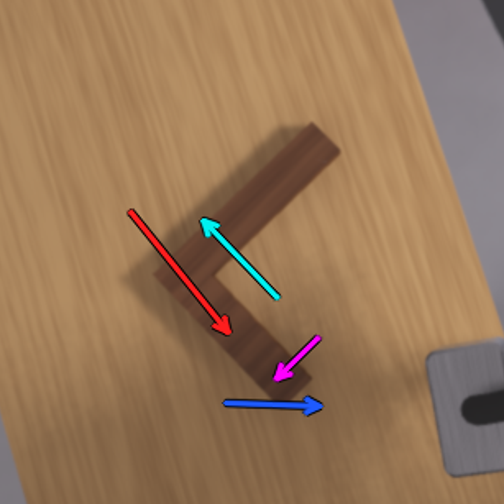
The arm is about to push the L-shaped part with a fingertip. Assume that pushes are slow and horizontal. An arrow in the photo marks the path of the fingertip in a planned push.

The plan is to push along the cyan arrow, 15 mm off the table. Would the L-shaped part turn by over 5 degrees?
No
